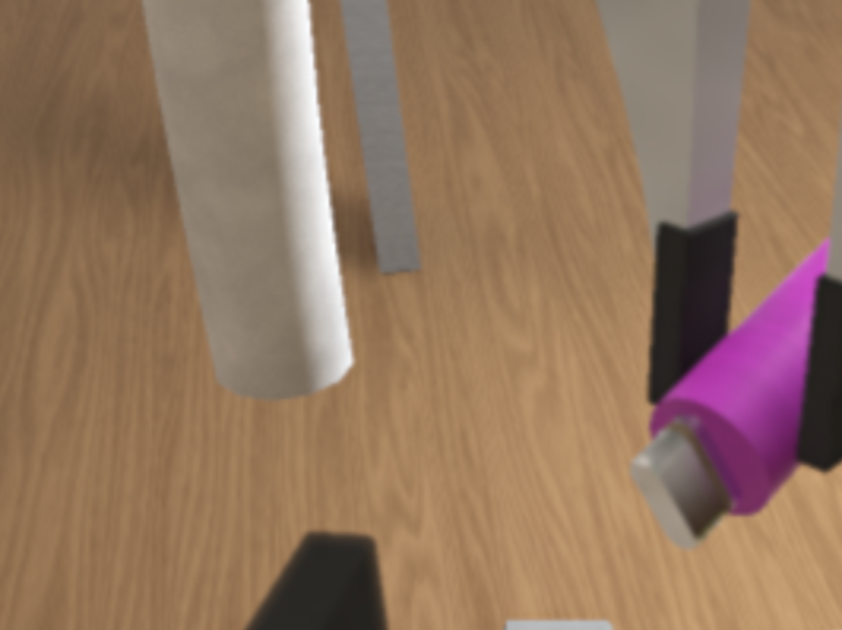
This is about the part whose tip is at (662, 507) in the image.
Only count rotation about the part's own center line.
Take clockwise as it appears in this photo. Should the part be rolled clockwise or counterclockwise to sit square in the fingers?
Clockwise
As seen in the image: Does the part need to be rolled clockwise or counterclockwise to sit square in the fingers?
Clockwise
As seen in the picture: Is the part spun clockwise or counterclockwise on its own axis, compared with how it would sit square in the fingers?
Counterclockwise
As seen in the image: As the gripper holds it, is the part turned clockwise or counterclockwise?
Counterclockwise
